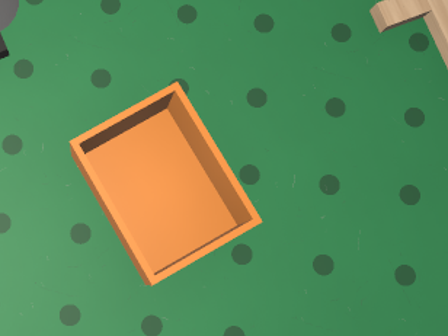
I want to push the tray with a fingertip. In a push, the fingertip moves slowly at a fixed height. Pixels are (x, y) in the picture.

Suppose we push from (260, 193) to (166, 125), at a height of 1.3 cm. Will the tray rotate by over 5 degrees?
Yes.

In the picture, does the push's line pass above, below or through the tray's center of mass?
Above it

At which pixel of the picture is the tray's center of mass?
(160, 187)

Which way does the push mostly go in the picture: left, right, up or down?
left
